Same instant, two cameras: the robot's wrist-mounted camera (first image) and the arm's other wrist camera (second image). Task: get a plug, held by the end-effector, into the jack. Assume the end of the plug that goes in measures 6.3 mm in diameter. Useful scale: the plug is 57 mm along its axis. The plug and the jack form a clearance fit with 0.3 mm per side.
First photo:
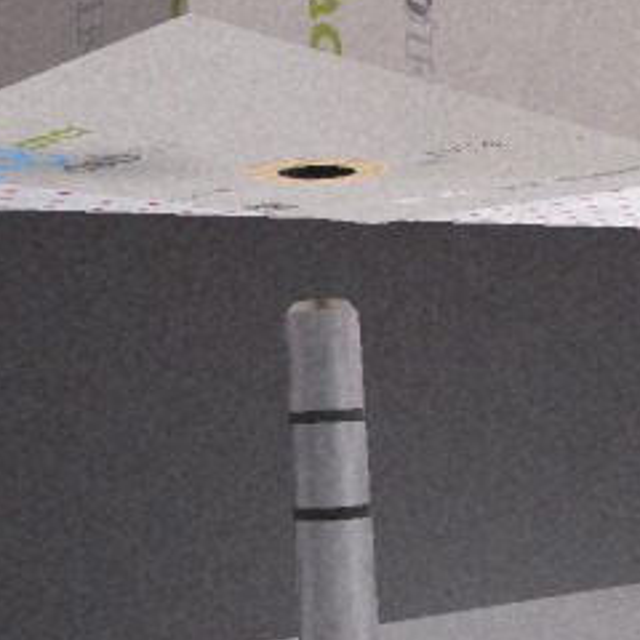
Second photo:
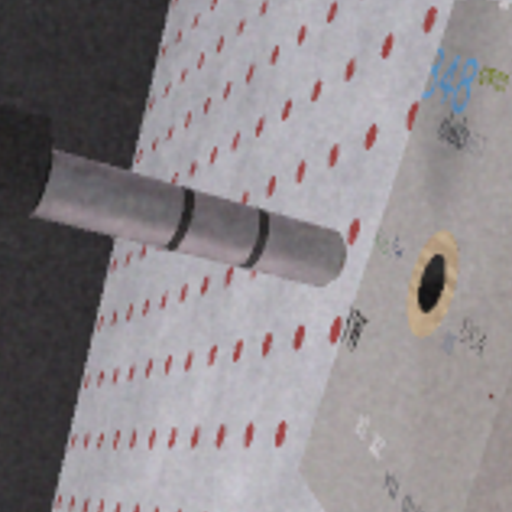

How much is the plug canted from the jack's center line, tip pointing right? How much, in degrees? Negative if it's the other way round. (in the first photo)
-2
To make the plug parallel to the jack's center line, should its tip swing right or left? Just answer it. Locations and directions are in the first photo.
right
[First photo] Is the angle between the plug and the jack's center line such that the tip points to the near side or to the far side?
far side
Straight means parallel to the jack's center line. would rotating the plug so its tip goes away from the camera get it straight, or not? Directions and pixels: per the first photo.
no
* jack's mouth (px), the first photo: [316, 172]
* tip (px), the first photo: [320, 302]
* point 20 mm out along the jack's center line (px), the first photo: [323, 407]
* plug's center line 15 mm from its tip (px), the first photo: [330, 485]
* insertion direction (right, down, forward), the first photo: [-0.03, -0.99, 0.11]
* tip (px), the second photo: [336, 260]
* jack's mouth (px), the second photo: [432, 283]
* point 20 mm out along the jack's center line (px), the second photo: [253, 241]
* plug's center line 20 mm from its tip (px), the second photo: [143, 209]
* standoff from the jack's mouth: 11 mm
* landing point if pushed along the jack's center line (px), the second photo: [432, 283]
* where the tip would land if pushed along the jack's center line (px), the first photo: [316, 172]
